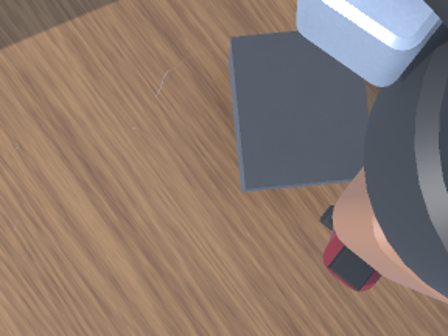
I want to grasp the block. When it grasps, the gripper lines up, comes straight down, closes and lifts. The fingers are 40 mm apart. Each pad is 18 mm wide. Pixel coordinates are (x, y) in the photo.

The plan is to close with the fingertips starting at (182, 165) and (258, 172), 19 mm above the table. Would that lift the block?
No
